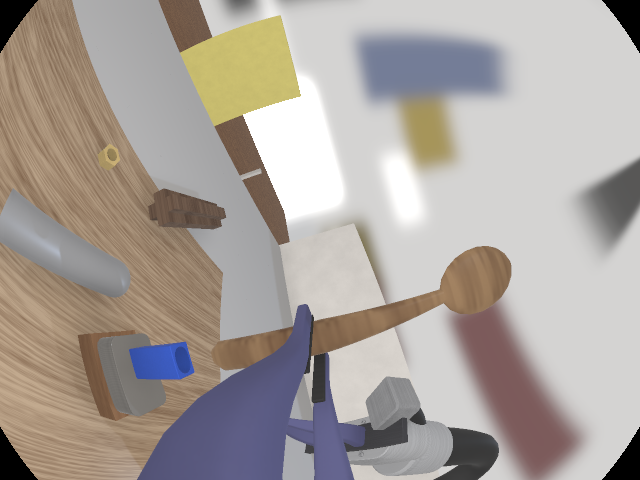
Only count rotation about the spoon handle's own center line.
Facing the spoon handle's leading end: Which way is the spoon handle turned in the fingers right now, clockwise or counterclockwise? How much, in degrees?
Counterclockwise, 26°
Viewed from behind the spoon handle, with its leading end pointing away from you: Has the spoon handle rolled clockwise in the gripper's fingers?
Yes
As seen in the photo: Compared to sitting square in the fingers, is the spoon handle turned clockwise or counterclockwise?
Clockwise
